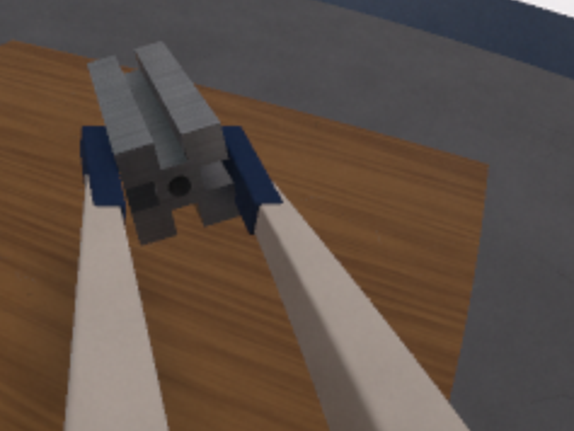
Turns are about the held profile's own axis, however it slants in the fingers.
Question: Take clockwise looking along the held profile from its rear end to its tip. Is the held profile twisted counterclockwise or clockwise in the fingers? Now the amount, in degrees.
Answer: counterclockwise, 18°
